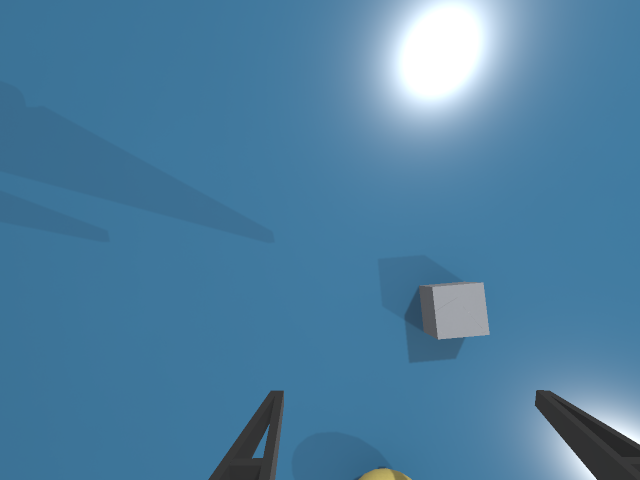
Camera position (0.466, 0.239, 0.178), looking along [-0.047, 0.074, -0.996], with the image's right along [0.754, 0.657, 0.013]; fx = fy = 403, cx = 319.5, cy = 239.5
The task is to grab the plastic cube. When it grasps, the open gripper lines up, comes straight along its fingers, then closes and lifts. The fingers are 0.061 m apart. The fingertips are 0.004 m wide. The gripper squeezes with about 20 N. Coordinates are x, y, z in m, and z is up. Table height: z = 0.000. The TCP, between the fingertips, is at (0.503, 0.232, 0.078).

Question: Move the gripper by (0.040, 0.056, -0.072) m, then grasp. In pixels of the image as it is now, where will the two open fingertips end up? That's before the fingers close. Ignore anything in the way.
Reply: (456, 307) and (598, 307)

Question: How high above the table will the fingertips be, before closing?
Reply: 0.006 m

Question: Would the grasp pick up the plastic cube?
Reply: No.
